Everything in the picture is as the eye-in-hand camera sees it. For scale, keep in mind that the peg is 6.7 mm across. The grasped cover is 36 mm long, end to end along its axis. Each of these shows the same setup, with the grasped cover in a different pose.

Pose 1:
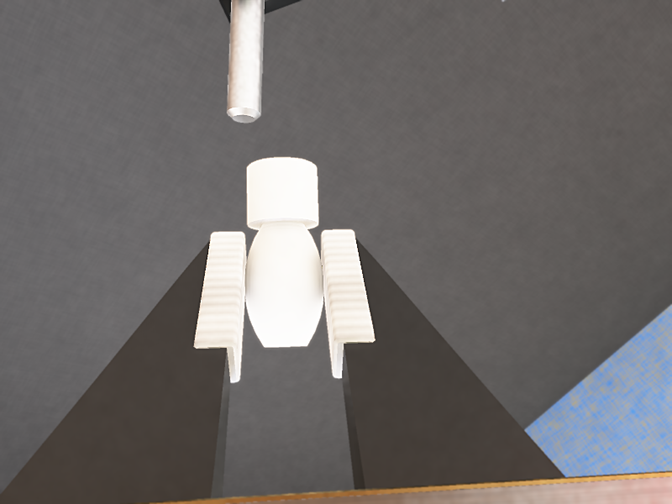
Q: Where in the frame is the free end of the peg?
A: (243, 118)

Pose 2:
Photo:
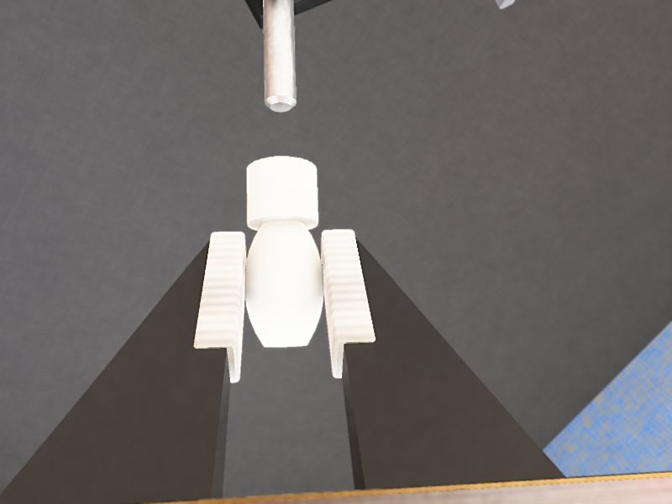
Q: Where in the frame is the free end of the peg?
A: (280, 107)

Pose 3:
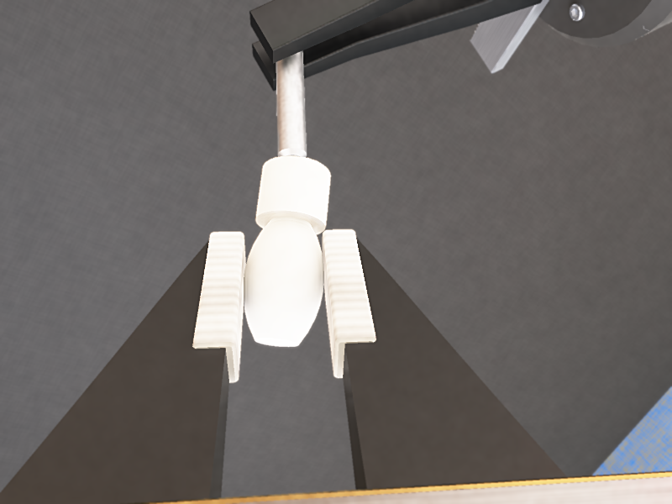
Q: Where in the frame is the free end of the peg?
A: (292, 159)

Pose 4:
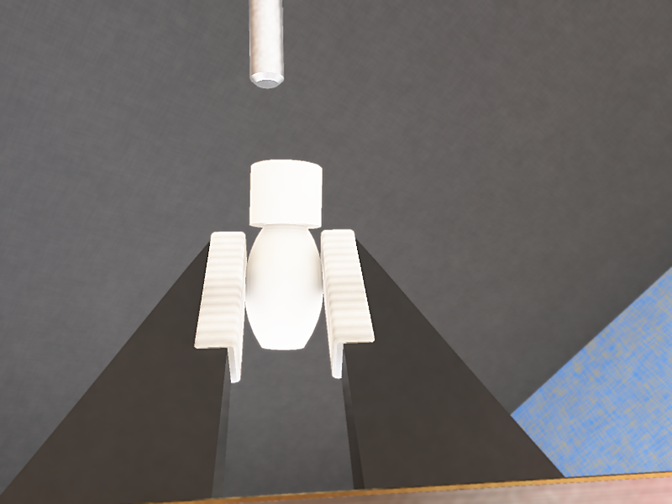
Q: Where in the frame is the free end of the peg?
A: (267, 84)

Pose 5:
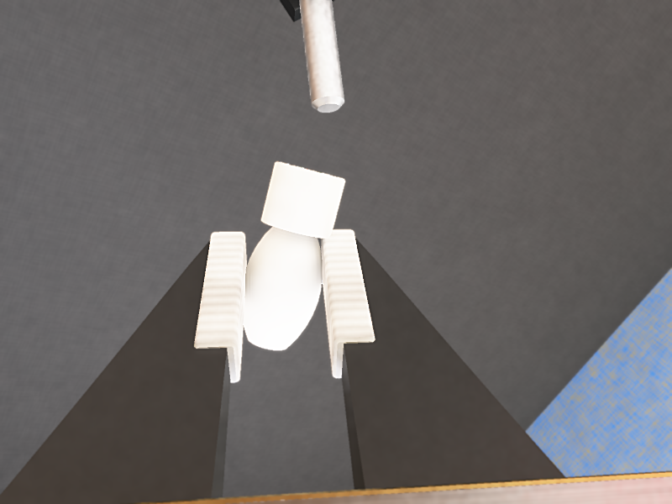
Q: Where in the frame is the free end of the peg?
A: (328, 108)
